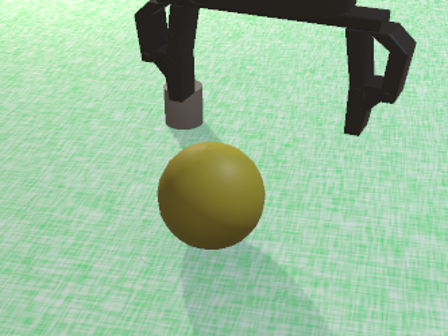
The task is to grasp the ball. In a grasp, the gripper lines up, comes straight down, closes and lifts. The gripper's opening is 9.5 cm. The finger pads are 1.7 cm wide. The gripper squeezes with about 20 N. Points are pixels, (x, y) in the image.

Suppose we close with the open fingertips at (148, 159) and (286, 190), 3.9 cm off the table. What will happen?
It's held firmly, and lifts cleanly.
